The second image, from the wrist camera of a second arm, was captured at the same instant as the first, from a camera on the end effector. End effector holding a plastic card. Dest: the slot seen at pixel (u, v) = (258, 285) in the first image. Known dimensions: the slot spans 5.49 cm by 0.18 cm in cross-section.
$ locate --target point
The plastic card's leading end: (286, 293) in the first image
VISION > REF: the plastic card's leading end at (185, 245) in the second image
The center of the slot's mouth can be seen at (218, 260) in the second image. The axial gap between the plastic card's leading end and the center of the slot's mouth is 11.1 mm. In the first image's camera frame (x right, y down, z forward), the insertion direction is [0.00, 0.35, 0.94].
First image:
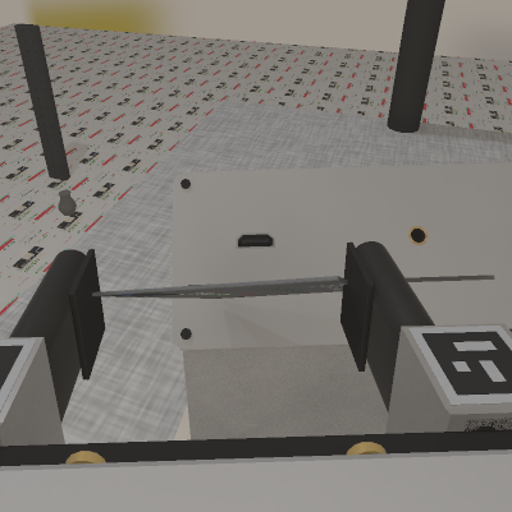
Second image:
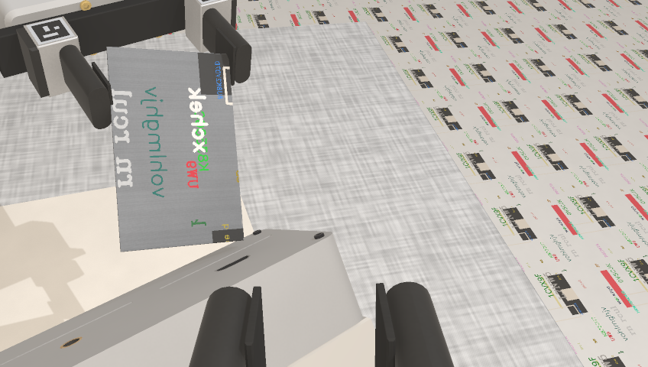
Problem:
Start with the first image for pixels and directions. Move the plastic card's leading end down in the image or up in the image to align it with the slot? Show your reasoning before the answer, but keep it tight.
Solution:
Tip at (286, 293), slot at (258, 285)
Gap along the axis ≈ 11.1 mm
Pushed straight in, it lands at (283, 296)
Its miss has a component of 11.4 px down in the image
Scale that way ≈ 2.61 px/mm
Offset = 11.4 / 2.61 = 4.4 mm
Answer: up
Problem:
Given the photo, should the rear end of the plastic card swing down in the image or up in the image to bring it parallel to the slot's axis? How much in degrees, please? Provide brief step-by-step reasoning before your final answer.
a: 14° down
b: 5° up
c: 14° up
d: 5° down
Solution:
Tip at (286, 293)
50 mm back along its center line: (250, 290)
If it were straight, that would be at (309, 274)
The difference has a component of 15.3 px down in the image
At about 3.75 px/mm, that's 15.3 / 3.75 = 4.1 mm
Its rear end leans asin(4.1 / 50) = 5° that way, so its tip points up in the image
Answer: b
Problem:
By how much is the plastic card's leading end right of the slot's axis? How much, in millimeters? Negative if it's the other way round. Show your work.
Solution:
Tip at (286, 293), slot at (258, 285)
Gap along the axis ≈ 11.1 mm
Pushed straight in, it lands at (283, 296)
Its miss has a component of 25.0 px right
Scale that way ≈ 2.55 px/mm
Offset = 25.0 / 2.55 = 9.8 mm
Answer: +9.8
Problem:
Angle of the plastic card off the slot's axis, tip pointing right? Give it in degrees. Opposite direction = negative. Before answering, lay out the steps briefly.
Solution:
Tip at (286, 293)
50 mm back along its center line: (250, 290)
If it were straight, that would be at (309, 274)
The difference has a component of 58.7 px left
At about 3.68 px/mm, that's 58.7 / 3.68 = 16.0 mm
Its rear end leans asin(16.0 / 50) = 19° that way, so its tip points right
Answer: +19
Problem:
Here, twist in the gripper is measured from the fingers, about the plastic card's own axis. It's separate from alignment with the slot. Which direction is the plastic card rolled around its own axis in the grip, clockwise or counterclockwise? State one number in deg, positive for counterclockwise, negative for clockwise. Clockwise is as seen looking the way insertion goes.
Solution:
+1
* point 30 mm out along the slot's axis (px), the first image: (264, 274)
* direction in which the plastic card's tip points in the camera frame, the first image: [0.32, 0.26, 0.91]
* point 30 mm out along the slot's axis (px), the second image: (192, 196)
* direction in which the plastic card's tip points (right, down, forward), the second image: [0.09, 0.99, -0.08]
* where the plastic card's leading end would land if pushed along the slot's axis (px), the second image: (194, 269)
